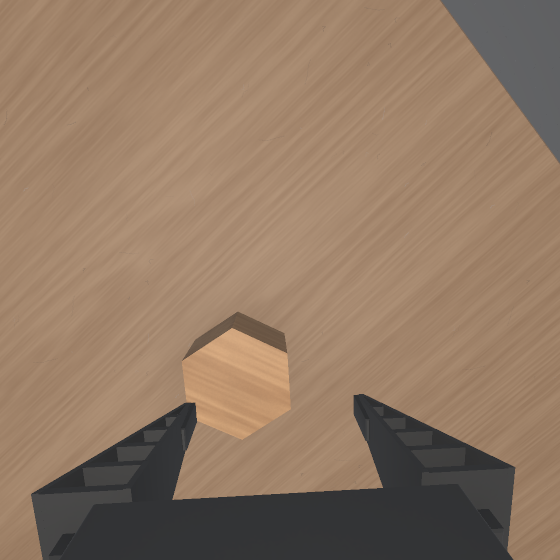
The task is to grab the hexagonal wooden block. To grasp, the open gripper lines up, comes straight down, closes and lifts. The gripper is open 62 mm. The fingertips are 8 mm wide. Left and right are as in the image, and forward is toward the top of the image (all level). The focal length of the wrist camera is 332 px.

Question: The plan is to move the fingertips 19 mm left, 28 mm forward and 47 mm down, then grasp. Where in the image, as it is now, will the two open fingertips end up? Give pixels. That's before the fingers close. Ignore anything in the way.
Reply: [177, 312] and [297, 307]

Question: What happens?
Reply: A finger catches its edge, and pushes it aside.

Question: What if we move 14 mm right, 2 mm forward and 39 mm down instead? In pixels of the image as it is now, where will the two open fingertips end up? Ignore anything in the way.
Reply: [239, 364] and [360, 359]

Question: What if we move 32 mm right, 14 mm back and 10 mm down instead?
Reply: [277, 427] and [419, 420]
